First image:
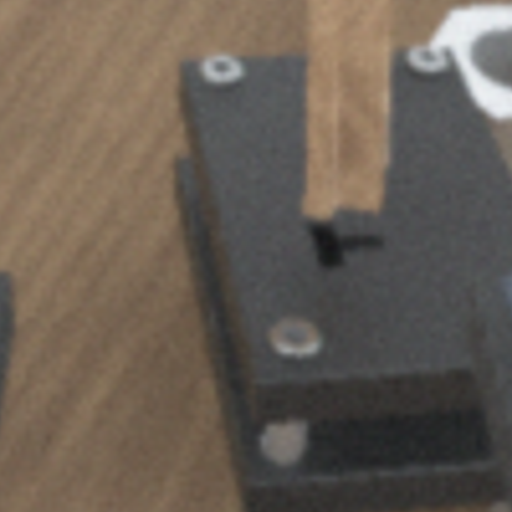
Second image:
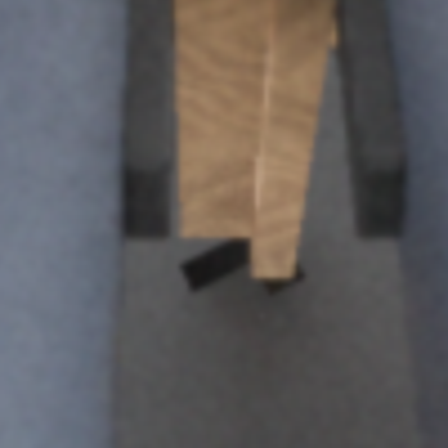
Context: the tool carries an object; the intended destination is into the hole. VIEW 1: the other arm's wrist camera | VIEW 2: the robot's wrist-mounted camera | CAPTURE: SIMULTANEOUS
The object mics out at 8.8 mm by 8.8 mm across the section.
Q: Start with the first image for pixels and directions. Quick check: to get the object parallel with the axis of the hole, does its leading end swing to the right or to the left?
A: left
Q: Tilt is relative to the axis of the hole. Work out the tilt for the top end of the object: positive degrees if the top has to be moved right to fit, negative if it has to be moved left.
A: +4.1°
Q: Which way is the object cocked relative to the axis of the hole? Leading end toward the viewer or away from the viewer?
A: toward
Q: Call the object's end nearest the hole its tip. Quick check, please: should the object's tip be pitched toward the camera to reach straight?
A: No
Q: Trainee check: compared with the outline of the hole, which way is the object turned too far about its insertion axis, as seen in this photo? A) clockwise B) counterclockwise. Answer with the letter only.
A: A
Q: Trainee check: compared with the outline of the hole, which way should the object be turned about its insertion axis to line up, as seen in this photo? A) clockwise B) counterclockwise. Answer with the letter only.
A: B
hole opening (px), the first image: (347, 243)
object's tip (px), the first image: (347, 201)
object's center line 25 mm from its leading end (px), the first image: (353, 29)
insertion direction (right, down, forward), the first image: [-0.04, 0.80, 0.59]
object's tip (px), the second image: (235, 222)
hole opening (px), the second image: (233, 254)
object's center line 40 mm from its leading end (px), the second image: (246, 46)
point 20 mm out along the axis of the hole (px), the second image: (215, 168)
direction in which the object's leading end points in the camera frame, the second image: [0.00, 0.51, 0.86]
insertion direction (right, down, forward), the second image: [0.08, 0.55, 0.83]
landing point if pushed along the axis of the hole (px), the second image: (241, 251)
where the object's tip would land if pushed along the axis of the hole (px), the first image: (342, 243)
